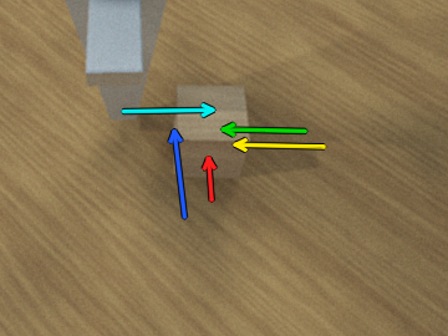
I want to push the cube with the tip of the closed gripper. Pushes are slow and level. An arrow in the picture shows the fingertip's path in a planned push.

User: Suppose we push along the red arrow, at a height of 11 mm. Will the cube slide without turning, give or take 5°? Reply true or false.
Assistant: true
